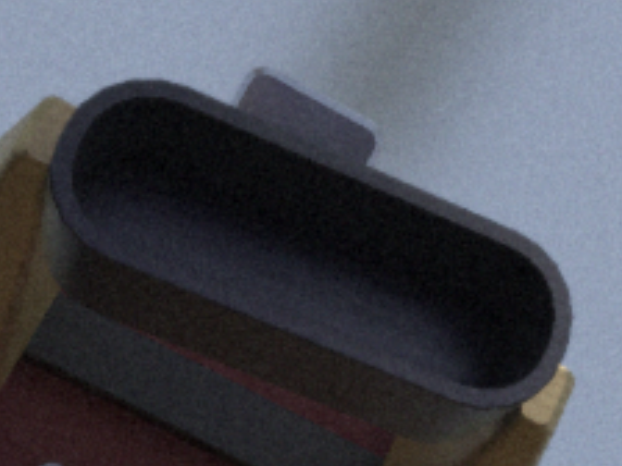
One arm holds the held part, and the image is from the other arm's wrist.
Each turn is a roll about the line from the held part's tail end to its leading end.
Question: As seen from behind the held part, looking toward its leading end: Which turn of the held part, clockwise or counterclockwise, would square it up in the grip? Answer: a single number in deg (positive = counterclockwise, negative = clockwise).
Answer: +5
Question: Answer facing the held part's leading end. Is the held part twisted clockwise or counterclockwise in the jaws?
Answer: Counterclockwise
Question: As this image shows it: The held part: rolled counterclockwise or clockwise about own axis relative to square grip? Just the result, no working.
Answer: Counterclockwise
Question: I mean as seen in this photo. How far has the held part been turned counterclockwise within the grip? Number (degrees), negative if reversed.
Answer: +5
